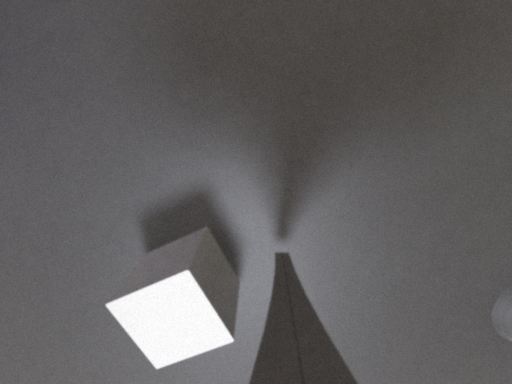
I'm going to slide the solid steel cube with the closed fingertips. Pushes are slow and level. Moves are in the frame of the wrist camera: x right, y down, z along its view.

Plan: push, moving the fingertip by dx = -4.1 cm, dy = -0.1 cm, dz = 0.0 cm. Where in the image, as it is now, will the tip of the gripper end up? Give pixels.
(191, 264)

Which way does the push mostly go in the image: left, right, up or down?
left

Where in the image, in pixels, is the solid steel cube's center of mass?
(184, 291)

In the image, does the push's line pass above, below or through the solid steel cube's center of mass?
Above it

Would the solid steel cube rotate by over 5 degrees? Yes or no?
Yes
